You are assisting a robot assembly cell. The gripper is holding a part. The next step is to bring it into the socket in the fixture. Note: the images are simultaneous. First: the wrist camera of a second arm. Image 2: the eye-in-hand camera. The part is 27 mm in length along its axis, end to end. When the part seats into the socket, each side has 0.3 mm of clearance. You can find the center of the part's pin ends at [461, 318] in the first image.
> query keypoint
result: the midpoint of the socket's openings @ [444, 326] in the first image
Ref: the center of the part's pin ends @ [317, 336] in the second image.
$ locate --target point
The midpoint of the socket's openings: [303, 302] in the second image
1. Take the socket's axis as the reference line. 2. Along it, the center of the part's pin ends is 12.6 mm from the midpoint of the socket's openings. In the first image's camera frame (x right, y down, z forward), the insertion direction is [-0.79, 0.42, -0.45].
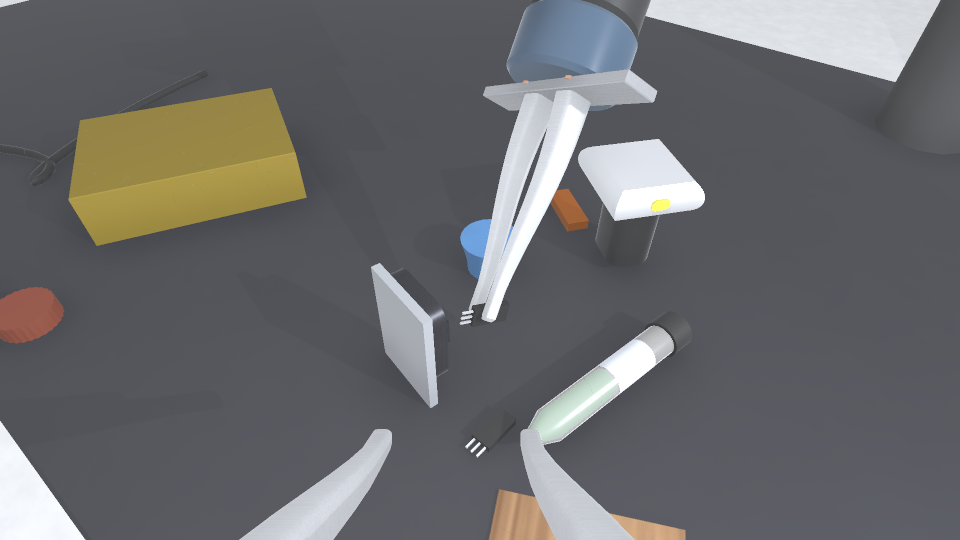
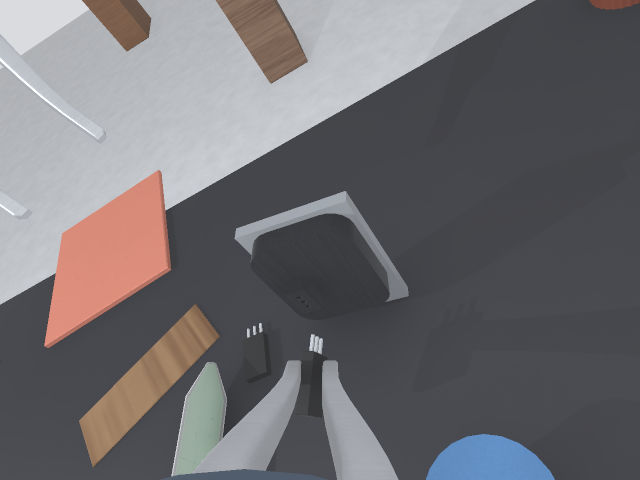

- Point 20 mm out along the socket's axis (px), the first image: [476, 308]
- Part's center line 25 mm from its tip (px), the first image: [502, 310]
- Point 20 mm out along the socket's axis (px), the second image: [302, 351]
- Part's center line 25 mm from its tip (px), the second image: [309, 408]
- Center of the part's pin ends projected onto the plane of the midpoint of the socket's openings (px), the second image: [317, 307]
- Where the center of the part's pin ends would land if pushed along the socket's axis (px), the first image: [441, 329]
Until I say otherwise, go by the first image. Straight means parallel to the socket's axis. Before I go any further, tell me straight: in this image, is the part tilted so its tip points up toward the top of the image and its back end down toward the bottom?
Yes
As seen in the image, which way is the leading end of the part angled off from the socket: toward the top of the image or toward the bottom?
top
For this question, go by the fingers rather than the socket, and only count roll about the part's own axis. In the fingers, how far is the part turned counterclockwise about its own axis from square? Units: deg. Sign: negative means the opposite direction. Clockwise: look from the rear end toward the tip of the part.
24
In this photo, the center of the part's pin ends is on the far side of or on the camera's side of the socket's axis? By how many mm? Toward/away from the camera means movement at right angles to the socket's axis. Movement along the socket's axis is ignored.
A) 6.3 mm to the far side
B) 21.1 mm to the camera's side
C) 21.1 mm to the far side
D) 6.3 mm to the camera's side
A
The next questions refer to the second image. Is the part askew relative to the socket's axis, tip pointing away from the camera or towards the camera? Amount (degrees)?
Towards, 17°
